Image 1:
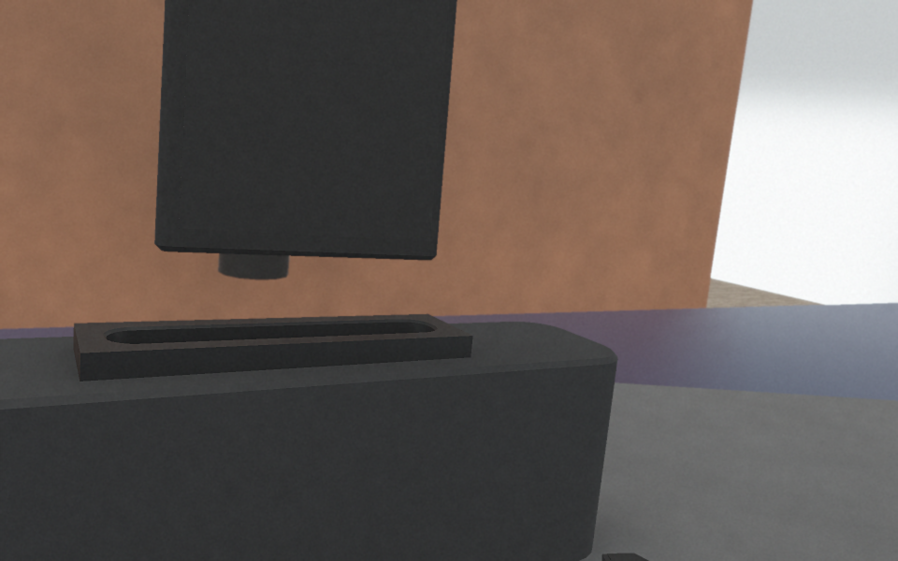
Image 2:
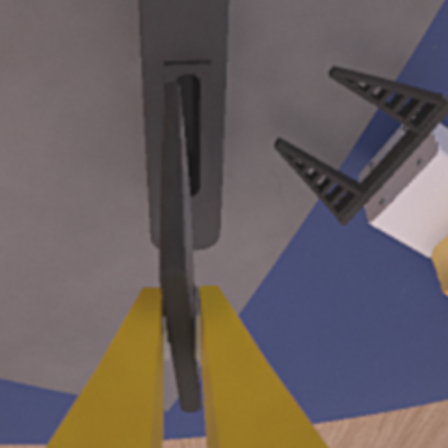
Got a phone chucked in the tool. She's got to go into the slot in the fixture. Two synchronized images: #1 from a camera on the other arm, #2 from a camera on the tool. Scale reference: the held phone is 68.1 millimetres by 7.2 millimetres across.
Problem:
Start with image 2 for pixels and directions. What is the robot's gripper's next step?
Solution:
Swing the phone's back end 3.3 deg right, pivoting on its tip. Roll it 4.3 deg clockwise, as seen from its back end. Move the phone 5 mm right and 7 mm farther from the camera. Then slide it straight in.
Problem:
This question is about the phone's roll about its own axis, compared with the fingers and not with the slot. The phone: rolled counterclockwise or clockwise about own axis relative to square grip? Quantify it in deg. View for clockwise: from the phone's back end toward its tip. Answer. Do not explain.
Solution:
Counterclockwise, 4.2 deg
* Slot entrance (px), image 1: x=286, y=329
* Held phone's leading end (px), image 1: x=309, y=255
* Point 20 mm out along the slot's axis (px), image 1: x=291, y=241
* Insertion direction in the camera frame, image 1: [-0.09, 0.98, 0.16]
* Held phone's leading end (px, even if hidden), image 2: x=177, y=145
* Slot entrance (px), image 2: x=188, y=139
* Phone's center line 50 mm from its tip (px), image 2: x=179, y=204
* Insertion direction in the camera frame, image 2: [-0.10, -0.60, 0.79]
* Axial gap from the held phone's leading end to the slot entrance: 16 mm
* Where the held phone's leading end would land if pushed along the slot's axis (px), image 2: x=175, y=129
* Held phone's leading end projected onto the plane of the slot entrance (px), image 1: x=305, y=322
